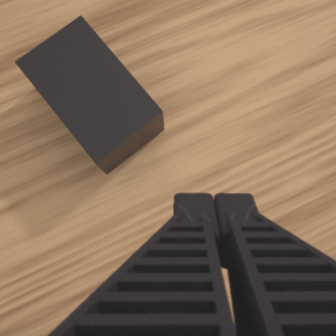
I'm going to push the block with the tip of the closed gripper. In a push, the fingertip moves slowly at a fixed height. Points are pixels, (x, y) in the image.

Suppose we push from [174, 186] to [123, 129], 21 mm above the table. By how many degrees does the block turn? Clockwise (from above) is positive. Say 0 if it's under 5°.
0
